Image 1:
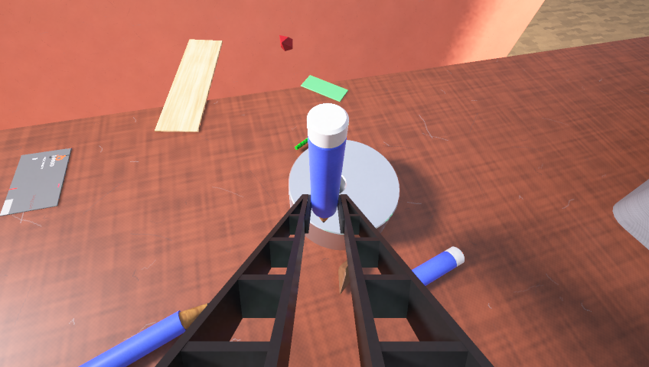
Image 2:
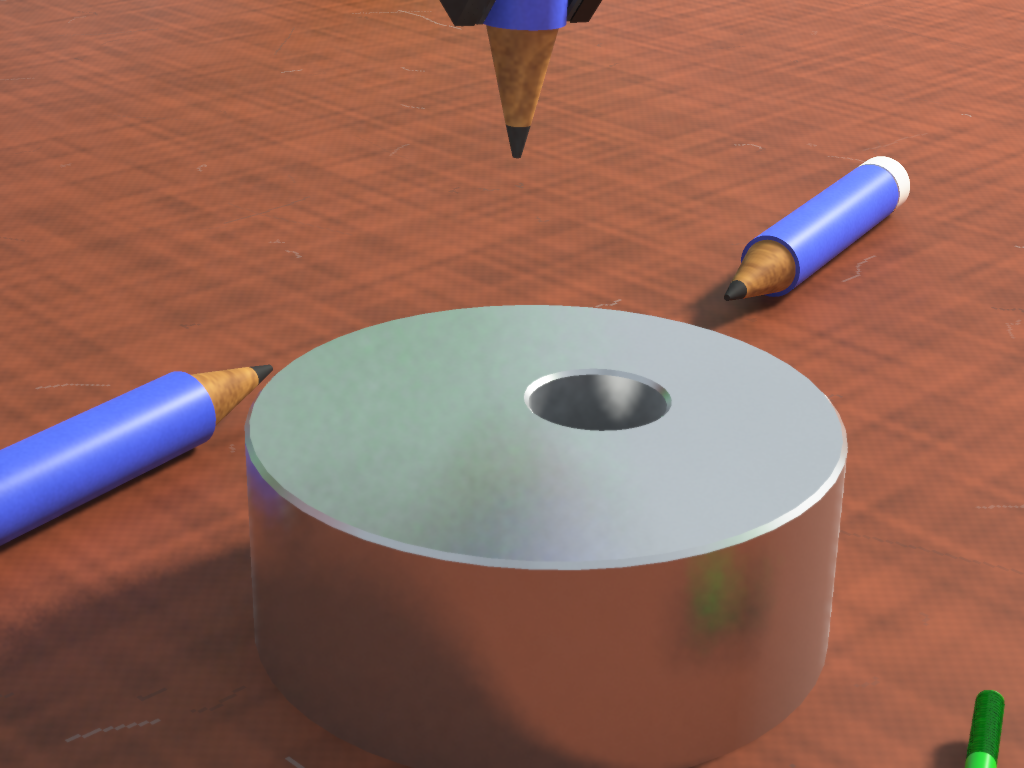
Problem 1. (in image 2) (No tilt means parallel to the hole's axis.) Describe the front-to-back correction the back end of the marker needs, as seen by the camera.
Leaning toward the camera
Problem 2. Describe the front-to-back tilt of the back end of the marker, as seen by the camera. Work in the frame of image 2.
Leaning away from the camera
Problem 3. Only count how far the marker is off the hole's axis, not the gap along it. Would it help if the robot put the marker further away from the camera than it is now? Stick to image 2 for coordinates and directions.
No
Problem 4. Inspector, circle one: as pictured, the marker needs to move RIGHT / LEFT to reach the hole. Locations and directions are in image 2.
Right
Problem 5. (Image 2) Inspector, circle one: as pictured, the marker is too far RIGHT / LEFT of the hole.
Left
